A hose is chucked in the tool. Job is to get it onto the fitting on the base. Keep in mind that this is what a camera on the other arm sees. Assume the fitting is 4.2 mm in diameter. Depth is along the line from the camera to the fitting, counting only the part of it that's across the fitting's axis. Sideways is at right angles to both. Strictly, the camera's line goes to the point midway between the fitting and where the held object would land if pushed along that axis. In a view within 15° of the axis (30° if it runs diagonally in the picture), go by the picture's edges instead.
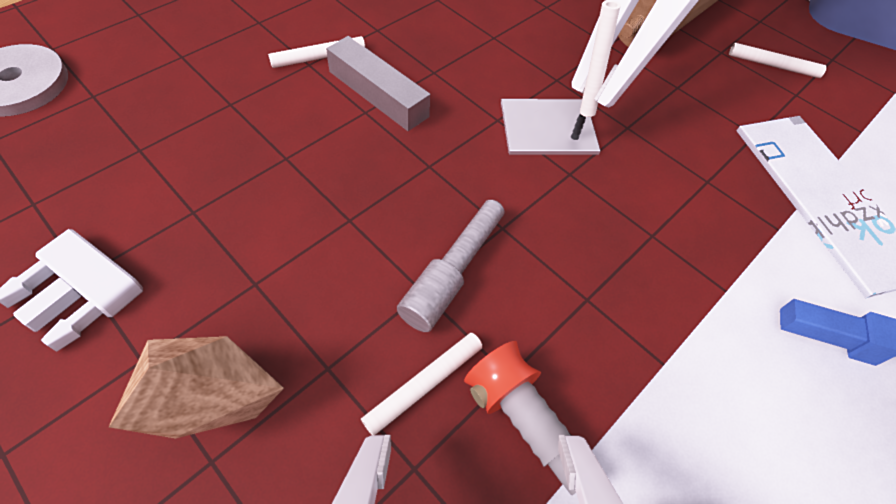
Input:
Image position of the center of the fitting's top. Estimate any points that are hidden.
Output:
(582, 115)

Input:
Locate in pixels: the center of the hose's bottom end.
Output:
(587, 112)

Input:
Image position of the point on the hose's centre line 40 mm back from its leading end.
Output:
(606, 29)

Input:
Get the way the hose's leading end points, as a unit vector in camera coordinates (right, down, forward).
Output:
[0.02, 0.65, 0.76]

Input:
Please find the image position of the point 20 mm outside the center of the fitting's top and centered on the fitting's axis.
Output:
(595, 81)

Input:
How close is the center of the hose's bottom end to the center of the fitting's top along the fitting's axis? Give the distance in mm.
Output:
3.4 mm

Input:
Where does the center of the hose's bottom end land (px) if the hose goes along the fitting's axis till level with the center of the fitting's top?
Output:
(585, 118)

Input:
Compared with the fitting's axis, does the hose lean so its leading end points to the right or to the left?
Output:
Right

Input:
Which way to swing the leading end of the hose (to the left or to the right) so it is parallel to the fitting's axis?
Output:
Left

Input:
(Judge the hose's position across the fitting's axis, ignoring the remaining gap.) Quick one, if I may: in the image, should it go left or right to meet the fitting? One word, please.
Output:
left

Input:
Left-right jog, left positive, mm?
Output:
1.7 mm

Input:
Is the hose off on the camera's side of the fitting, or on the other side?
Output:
the camera's side

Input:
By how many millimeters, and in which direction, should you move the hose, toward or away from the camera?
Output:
1.1 mm away from the camera

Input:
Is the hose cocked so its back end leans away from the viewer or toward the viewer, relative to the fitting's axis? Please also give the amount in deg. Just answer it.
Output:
Away, 5 degrees
